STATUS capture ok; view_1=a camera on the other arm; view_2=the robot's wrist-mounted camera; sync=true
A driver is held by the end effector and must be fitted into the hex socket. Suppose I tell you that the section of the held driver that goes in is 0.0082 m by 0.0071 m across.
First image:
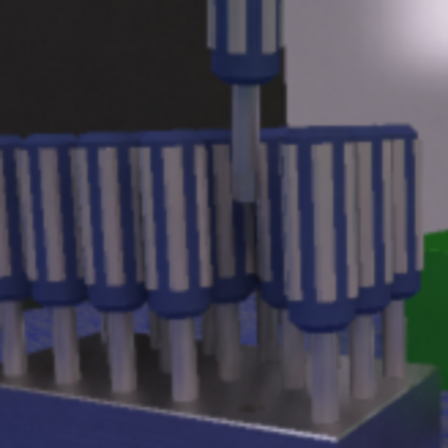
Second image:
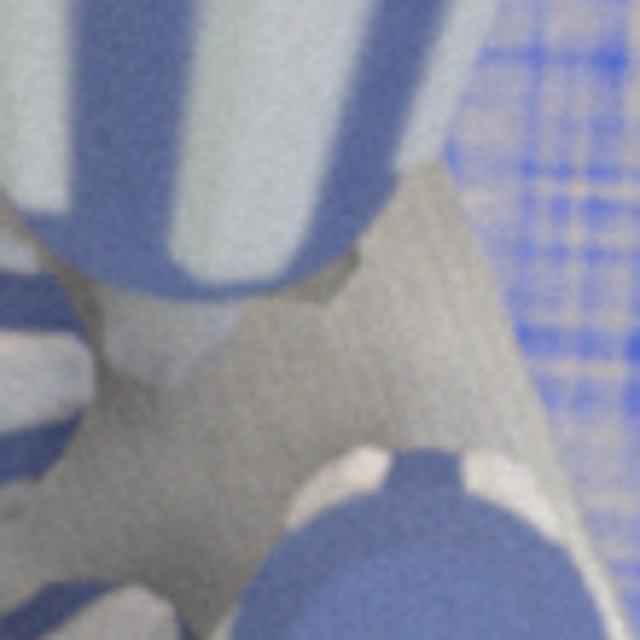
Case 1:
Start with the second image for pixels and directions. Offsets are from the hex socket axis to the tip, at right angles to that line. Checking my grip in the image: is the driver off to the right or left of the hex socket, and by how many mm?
Left, 5 mm

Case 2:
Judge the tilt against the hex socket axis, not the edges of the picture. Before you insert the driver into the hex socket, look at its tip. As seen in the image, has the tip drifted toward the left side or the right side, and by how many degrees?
The left side, 7 degrees

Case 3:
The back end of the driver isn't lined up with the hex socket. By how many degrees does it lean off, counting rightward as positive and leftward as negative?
+7°

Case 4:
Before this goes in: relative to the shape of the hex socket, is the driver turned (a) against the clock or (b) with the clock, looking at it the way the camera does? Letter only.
b

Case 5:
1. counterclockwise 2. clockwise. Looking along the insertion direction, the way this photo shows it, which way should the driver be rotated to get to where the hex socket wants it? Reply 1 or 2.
1

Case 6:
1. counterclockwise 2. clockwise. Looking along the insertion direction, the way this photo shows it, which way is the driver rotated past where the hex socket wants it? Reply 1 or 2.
2

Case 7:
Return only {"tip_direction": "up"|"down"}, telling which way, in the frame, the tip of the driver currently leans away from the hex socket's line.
{"tip_direction": "down"}

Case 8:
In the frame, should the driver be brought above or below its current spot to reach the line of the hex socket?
Above
